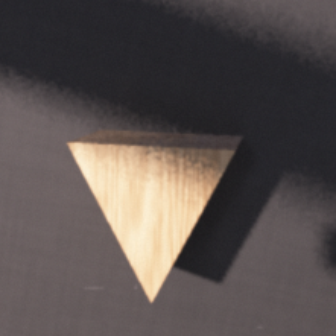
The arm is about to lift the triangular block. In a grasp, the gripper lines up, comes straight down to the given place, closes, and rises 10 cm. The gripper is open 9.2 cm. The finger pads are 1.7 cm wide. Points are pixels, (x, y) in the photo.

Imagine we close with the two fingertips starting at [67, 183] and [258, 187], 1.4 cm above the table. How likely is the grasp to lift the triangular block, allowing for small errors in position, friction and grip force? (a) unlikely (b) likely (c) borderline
c
